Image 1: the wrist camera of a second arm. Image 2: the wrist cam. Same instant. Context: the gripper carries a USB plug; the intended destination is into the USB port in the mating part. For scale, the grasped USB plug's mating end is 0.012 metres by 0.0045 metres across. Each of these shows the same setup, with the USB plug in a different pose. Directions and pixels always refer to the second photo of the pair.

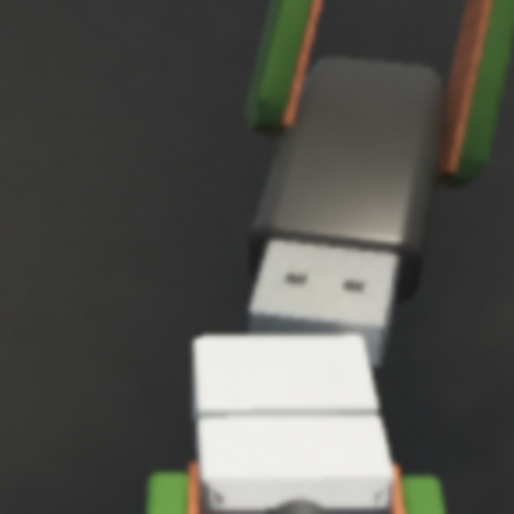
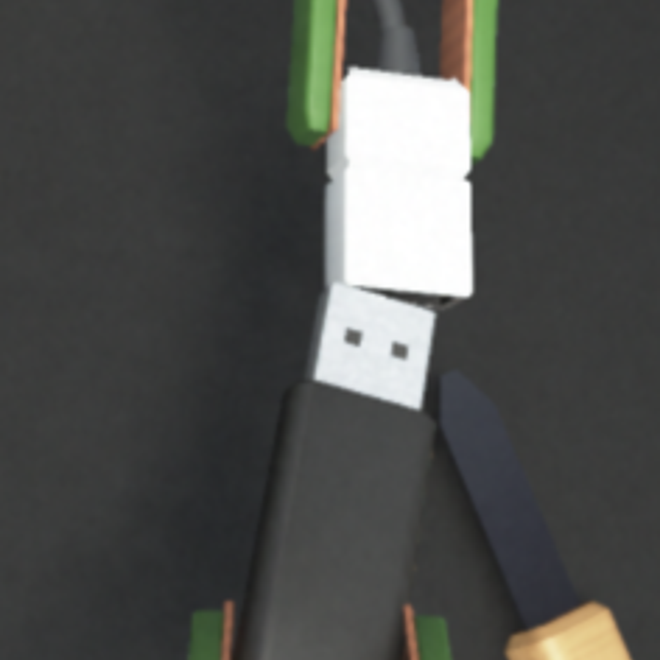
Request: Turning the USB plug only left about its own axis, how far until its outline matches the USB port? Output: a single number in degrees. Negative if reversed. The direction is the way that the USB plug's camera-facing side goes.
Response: -2
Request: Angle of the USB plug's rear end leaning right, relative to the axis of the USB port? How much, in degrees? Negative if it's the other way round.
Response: -9
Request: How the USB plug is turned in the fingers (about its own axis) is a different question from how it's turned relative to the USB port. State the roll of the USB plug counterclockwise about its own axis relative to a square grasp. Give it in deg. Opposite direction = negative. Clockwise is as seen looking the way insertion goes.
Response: -17
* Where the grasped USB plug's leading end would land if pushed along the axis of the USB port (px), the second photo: [377, 289]
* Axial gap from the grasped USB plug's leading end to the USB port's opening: 1.6 mm

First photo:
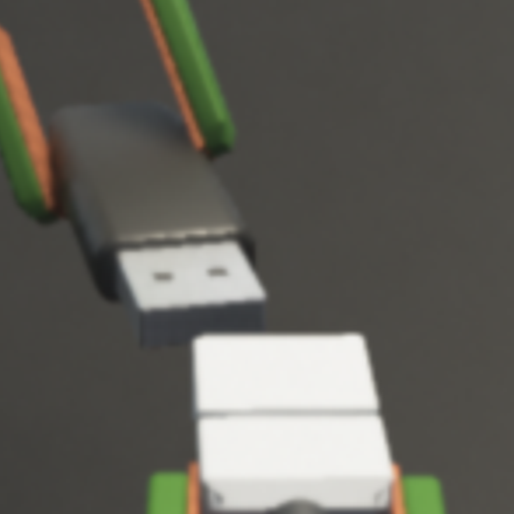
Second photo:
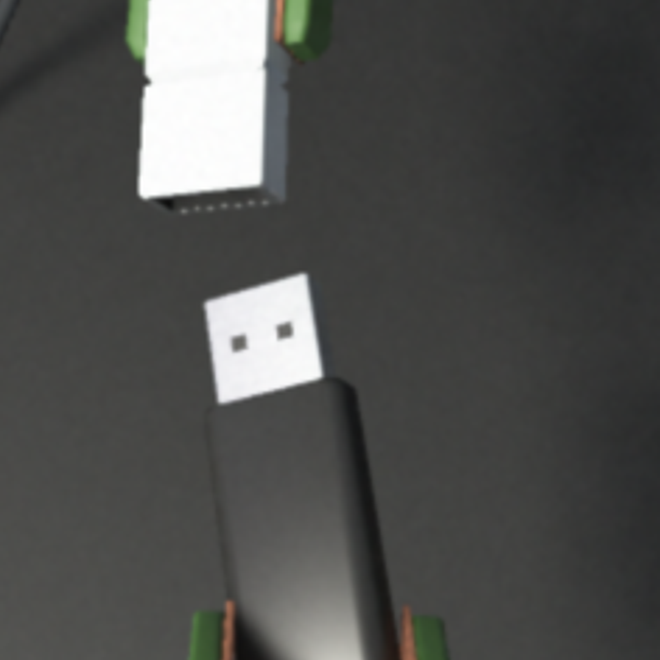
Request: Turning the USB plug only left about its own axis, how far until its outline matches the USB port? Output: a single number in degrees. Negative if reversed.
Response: -1
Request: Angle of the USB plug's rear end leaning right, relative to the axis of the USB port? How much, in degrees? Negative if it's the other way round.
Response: 10
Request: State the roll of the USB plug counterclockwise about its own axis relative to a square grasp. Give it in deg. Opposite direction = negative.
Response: 23
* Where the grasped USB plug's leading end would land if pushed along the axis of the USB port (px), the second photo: [265, 195]
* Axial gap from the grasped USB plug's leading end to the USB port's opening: 10.9 mm
